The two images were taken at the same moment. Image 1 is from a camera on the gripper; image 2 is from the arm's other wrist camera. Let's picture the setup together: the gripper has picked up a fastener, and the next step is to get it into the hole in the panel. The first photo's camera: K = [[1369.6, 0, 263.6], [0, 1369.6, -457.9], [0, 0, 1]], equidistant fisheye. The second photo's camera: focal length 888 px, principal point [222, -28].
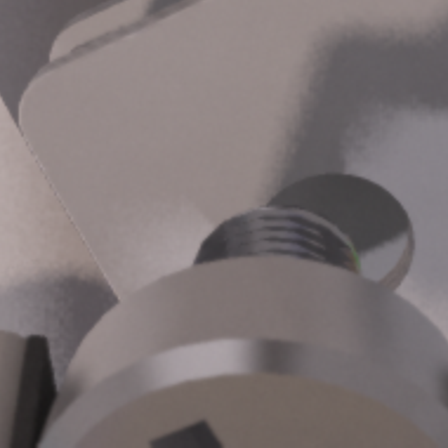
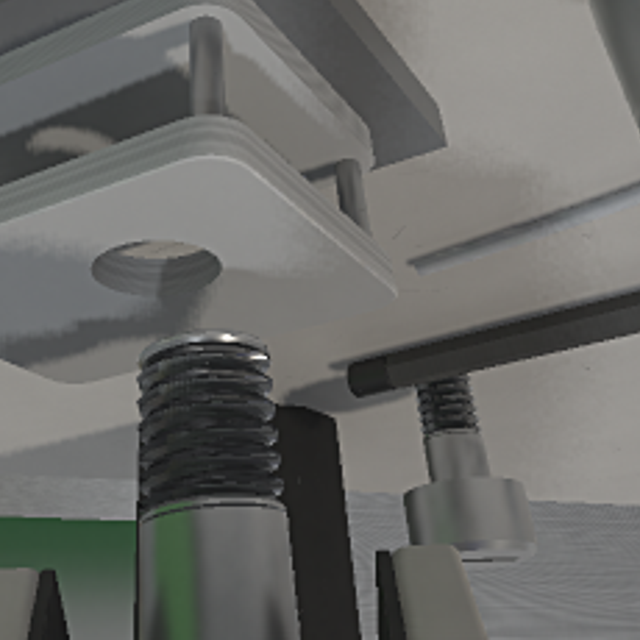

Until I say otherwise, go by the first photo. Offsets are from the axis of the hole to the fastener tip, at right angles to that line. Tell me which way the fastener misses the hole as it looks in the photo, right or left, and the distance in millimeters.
Left, 7 millimeters

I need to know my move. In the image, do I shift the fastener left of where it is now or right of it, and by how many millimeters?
Right of it, 7 mm

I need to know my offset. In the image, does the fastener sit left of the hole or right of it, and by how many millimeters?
Left of it, 7 mm

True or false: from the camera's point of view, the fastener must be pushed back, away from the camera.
True

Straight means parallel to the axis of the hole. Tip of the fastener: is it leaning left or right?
Right.
